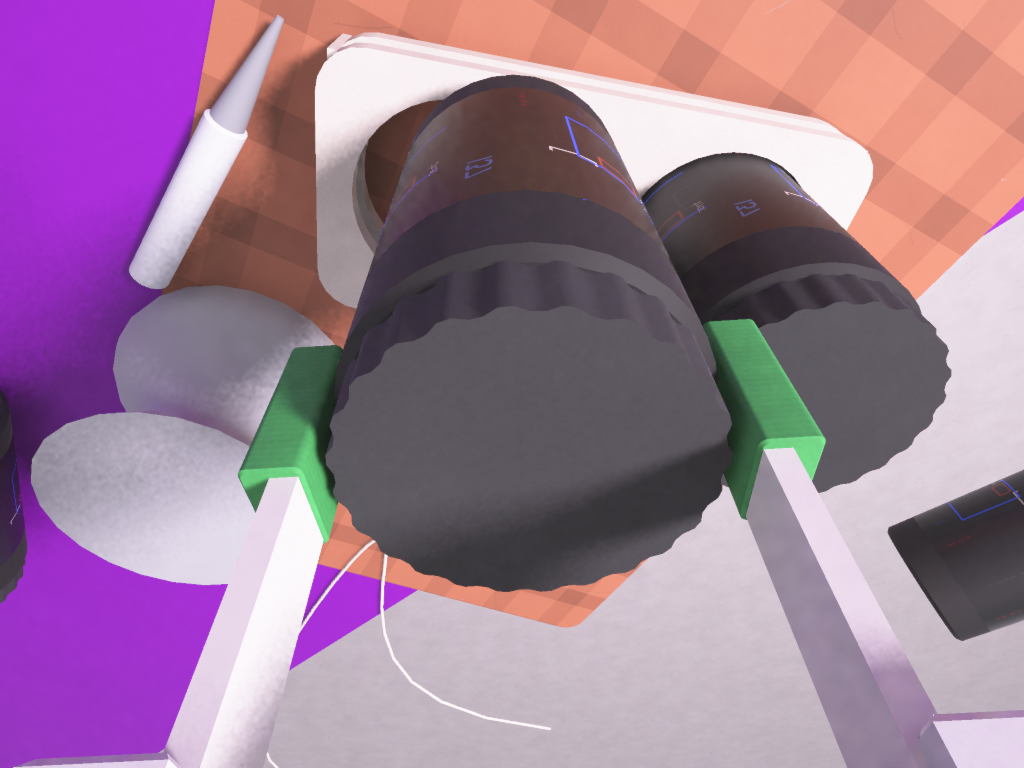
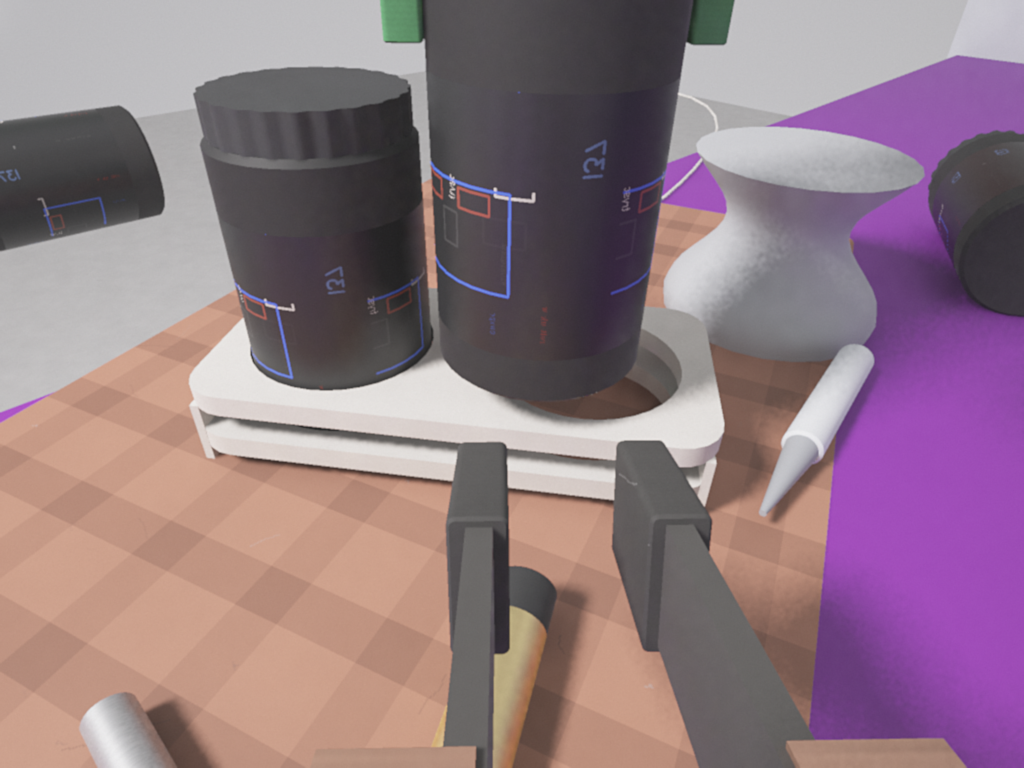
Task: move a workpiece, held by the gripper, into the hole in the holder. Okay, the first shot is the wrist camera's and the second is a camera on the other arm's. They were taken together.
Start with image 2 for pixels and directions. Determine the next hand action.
Shift the workpiece 17.2 mm right and 13.2 mm away from the camera. Then slide it straight in.

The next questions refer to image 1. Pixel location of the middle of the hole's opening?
(454, 206)

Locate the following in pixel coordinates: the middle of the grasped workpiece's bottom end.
(512, 189)

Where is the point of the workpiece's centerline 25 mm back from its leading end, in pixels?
(514, 224)

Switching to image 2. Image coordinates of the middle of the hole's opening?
(587, 361)

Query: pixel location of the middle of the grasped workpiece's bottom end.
(538, 346)

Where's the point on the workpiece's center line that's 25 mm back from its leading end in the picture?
(541, 277)

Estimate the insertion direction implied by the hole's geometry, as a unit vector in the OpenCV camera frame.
[-0.02, 0.81, 0.59]

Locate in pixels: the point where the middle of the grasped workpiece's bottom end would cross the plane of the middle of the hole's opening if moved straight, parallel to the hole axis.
(536, 378)

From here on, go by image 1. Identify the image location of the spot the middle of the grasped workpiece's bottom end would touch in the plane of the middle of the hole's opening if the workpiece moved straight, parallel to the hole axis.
(511, 174)
